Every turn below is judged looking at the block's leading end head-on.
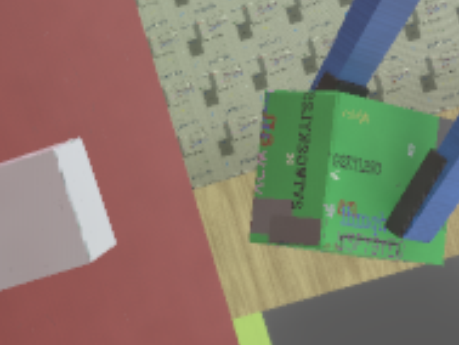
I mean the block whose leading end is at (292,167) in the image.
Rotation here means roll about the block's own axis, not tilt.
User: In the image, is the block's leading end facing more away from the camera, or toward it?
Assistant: Toward
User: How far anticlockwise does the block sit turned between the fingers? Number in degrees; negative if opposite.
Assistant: 29
